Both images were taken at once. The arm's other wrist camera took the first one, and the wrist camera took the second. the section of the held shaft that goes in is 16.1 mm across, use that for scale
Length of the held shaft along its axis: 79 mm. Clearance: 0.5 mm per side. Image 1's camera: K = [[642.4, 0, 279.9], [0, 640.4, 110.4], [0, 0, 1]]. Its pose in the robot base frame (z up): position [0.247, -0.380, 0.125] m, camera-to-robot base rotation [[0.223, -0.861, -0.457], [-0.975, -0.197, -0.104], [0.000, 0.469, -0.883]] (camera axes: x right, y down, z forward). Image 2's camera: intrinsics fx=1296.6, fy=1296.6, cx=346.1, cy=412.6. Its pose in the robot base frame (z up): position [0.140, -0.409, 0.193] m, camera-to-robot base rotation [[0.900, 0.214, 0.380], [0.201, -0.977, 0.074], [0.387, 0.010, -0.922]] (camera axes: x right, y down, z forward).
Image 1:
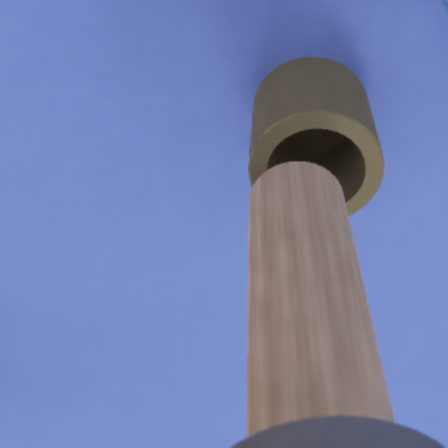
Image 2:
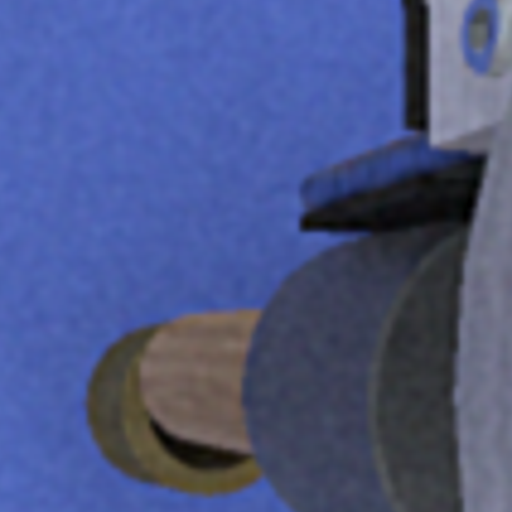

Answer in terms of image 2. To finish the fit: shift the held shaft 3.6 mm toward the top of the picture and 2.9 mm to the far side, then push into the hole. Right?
Not yet. That move goes the wrong way. Swing the held shaft's rear end 2° toward the top of the picture, pivoting on its tip. Shift the held shaft 3.6 mm toward the bottom of the picture and 2.9 mm to the far side. Then slide it straight in.
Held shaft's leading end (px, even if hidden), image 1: (295, 197)
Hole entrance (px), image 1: (316, 171)
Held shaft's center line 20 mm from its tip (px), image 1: (304, 275)
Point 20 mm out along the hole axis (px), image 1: (323, 246)
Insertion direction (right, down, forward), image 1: [0.00, -0.47, 0.88]
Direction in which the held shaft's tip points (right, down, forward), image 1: [-0.04, -0.44, 0.90]
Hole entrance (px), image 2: (212, 405)
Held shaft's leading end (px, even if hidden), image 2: (198, 377)
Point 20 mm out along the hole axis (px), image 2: (263, 406)
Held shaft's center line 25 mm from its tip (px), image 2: (269, 382)
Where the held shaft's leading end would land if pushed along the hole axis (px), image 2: (190, 377)
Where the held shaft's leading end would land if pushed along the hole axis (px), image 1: (295, 185)
